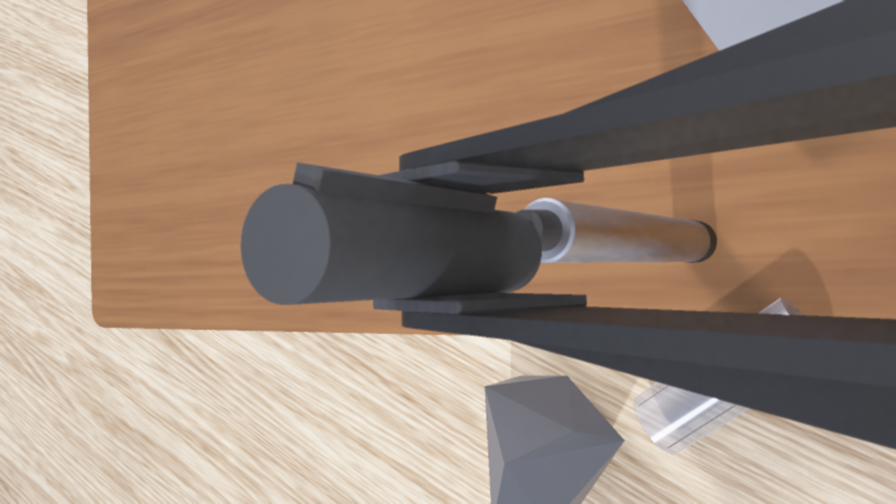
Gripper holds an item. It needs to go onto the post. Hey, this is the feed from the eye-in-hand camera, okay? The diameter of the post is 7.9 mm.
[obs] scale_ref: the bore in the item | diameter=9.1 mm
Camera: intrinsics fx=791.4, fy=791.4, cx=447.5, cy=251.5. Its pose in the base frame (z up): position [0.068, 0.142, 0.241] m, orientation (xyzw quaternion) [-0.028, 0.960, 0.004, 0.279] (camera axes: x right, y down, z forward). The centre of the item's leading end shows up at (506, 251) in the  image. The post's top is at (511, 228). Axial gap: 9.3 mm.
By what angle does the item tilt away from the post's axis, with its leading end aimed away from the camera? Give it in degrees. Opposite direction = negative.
0
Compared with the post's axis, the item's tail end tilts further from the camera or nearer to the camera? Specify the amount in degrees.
0°
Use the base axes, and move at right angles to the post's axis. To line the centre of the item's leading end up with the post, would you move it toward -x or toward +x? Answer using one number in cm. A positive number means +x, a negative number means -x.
0.43
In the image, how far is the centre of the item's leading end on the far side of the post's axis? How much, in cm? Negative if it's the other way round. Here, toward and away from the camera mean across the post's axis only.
-0.42
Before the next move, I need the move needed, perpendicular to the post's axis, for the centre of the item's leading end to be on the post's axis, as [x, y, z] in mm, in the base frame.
[4.3, -4.0, 0.0]
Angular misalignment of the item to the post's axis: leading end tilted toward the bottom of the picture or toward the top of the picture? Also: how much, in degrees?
0°
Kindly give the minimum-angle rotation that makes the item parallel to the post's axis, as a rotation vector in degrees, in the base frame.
[0, 0, 0]
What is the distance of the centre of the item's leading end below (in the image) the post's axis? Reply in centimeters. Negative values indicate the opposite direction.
0.40
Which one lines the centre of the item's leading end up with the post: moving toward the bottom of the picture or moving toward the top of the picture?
up
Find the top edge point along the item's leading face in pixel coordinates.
(508, 211)
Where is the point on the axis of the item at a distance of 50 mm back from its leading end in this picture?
(288, 244)
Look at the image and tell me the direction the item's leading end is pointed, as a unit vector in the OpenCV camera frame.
[0.53, 0.02, 0.85]
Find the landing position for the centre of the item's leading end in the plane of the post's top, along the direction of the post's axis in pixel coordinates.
(532, 252)
